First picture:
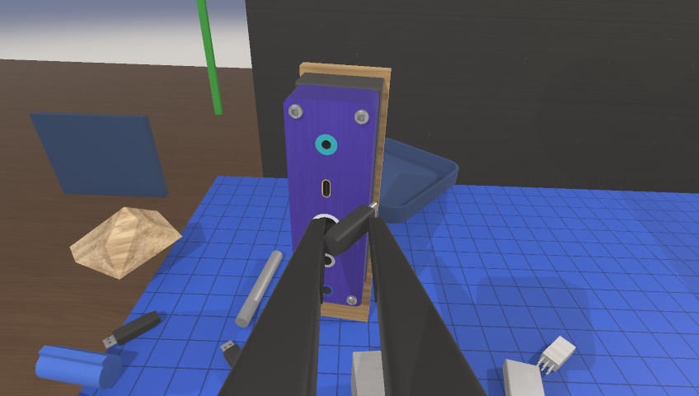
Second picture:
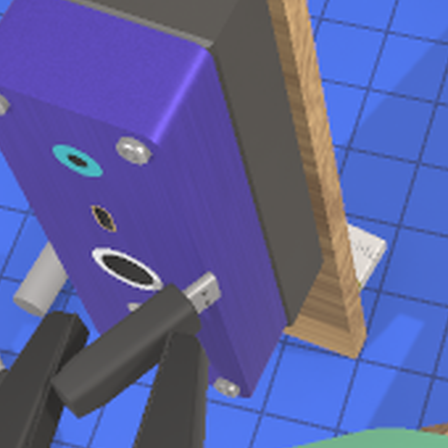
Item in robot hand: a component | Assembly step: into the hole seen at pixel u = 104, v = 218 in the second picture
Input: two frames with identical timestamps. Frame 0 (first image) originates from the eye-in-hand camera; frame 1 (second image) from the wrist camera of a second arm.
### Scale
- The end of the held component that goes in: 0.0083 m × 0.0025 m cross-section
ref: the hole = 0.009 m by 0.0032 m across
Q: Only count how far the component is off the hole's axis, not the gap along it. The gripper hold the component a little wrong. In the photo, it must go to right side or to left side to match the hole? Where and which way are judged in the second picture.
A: Left side
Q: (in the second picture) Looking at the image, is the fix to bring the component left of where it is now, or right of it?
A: The fix is to bring it left.
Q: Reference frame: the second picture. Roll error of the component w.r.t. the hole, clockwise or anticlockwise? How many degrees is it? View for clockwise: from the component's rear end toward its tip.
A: 3° anticlockwise
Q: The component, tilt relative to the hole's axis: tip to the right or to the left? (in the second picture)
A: Right
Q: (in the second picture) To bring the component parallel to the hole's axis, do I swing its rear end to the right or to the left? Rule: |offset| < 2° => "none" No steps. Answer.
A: Right
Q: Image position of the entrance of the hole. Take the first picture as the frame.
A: (326, 188)
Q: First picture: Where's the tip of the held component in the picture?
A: (374, 209)
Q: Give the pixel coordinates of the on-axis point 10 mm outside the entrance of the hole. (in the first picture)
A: (321, 199)
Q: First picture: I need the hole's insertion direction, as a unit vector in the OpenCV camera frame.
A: [0.15, -0.53, 0.84]
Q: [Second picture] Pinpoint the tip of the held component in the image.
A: (215, 283)
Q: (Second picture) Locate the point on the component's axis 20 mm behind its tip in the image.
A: (133, 347)
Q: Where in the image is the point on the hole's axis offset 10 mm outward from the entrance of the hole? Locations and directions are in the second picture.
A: (79, 261)
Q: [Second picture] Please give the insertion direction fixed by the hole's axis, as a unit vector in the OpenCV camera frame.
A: [0.38, -0.82, 0.43]
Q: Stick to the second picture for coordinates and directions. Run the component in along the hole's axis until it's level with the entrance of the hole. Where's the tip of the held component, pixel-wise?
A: (219, 274)
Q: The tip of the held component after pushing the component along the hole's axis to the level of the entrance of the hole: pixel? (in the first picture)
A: (375, 206)
